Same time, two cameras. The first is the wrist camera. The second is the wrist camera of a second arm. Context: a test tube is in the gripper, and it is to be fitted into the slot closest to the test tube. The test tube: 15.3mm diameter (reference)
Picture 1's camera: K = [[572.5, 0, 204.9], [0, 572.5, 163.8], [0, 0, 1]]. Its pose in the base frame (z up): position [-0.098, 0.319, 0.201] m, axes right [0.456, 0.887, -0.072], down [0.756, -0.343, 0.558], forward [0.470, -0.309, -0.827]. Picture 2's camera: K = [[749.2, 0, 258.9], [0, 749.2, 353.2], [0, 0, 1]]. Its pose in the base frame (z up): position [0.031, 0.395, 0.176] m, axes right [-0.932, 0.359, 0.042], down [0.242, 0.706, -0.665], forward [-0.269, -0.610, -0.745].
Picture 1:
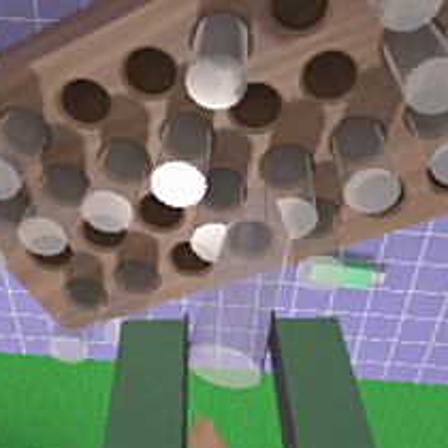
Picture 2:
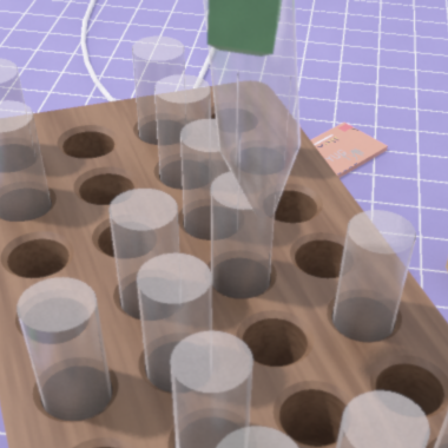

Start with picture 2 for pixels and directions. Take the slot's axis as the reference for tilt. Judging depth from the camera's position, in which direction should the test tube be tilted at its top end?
Toward the camera's position
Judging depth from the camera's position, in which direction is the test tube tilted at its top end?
Away from the camera's position
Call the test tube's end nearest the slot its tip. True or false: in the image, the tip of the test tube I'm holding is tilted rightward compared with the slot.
True
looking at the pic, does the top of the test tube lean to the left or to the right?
left
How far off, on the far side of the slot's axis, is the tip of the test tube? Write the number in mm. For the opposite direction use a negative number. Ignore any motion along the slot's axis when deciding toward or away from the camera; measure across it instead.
-3.0
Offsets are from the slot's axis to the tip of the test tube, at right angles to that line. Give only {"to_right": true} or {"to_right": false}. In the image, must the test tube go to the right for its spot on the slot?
{"to_right": true}
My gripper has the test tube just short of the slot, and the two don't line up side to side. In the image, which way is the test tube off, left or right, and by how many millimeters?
Left, 4.2 mm
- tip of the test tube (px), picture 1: (268, 196)
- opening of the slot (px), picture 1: (256, 108)
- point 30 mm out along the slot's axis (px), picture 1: (256, 162)
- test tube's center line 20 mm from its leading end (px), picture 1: (252, 256)
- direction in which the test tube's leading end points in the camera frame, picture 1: [0.26, -0.65, 0.72]
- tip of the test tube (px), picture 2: (264, 212)
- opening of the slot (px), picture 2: (275, 337)
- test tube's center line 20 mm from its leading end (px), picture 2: (257, 112)
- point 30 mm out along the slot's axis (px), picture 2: (283, 240)
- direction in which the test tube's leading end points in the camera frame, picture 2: [0.07, 0.80, 0.59]
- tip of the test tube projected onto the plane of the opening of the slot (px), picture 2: (256, 345)
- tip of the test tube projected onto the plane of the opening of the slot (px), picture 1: (265, 120)
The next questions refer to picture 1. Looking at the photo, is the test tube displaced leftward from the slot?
No
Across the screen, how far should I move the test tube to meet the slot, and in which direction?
2.9 mm to the left
